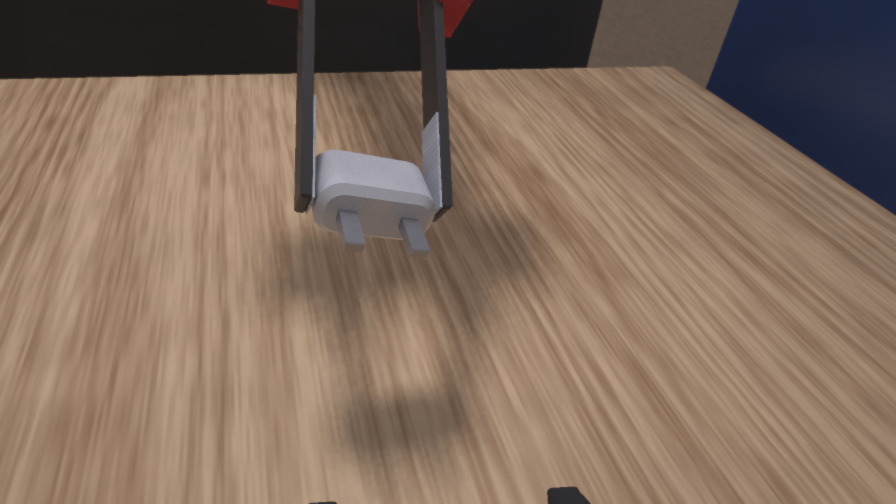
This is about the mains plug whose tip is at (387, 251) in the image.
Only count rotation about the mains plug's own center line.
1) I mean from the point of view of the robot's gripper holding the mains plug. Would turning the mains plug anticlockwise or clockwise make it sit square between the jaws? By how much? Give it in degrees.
5° clockwise

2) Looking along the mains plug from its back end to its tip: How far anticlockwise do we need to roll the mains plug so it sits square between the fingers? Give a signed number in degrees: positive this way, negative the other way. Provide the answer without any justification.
-5
